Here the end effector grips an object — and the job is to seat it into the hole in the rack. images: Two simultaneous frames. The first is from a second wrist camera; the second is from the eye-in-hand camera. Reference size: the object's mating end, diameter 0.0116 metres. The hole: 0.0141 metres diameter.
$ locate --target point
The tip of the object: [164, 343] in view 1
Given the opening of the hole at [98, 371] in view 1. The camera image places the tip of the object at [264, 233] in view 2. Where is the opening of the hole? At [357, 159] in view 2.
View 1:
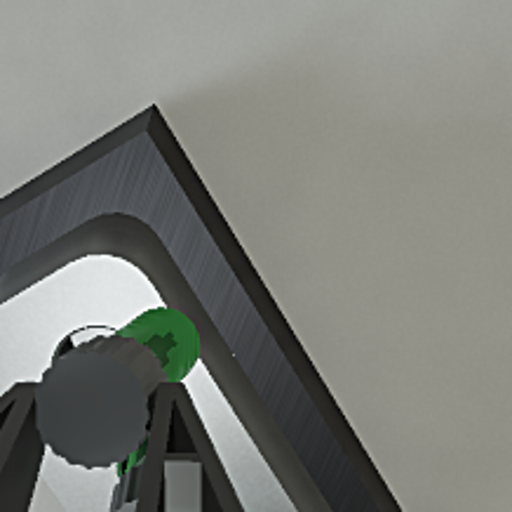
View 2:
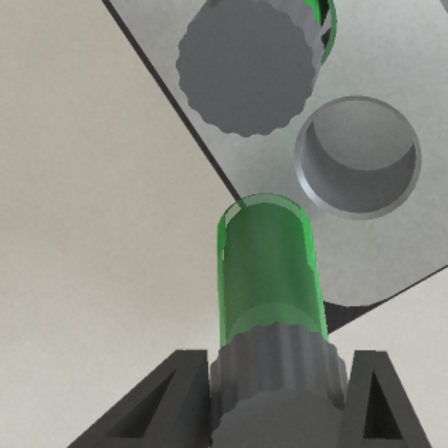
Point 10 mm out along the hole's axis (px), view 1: [92, 395]
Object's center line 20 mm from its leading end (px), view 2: [272, 317]
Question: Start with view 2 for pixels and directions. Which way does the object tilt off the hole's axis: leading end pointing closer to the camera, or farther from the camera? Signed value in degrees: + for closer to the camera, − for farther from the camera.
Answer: 7
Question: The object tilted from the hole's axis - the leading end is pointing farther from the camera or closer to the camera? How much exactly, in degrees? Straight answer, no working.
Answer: 7° closer
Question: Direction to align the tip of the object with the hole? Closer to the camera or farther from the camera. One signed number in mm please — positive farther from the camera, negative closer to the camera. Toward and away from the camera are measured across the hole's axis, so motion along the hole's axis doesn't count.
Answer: -10
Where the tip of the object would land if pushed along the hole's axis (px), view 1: [166, 328]
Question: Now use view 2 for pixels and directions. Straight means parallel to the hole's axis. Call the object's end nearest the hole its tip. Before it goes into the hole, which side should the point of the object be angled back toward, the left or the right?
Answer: It should be angled back toward the right.
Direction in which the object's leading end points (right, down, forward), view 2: [-0.13, -0.56, 0.82]
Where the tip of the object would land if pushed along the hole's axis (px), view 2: [270, 216]
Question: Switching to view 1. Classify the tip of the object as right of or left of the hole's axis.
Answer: Right
